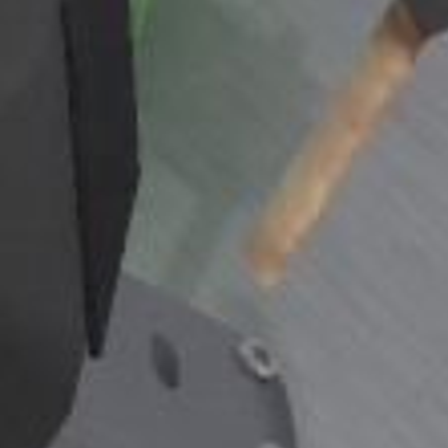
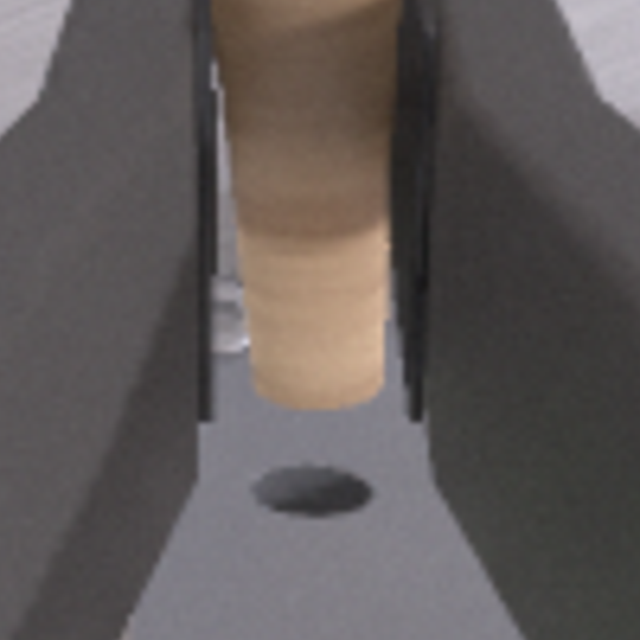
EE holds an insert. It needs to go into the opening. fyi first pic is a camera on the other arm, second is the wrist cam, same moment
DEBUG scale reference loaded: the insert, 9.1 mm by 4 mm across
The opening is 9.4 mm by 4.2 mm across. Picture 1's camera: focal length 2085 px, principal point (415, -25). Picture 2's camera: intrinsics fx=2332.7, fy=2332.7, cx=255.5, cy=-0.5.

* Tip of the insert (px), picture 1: (259, 260)
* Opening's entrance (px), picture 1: (166, 360)
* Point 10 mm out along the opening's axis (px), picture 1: (219, 303)
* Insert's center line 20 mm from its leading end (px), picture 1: (344, 124)
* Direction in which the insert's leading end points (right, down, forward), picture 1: [-0.50, 0.80, 0.35]
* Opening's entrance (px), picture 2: (311, 489)
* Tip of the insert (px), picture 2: (318, 382)
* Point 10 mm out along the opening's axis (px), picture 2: (314, 430)
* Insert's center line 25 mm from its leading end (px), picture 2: (313, 257)
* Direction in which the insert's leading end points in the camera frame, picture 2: [0.04, 0.45, 0.89]
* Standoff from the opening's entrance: 17.5 mm
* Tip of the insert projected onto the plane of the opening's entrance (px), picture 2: (312, 490)
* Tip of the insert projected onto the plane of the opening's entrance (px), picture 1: (166, 360)

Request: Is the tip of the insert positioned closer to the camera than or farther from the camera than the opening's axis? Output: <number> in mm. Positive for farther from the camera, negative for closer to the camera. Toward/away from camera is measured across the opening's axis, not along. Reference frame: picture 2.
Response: 0.0

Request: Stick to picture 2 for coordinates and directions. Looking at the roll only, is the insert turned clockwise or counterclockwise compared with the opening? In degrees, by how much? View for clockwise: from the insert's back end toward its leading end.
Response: 3° counterclockwise

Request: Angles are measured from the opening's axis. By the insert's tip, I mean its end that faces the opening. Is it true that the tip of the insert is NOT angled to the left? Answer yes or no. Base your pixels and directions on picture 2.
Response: yes

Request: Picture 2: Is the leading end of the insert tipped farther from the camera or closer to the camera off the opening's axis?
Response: Farther

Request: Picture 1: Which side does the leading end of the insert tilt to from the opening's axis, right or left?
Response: Right

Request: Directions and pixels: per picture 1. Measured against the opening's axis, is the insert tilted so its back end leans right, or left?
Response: Left

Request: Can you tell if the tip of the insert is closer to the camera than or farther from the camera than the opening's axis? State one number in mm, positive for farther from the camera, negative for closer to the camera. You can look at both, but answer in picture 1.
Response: -0.1
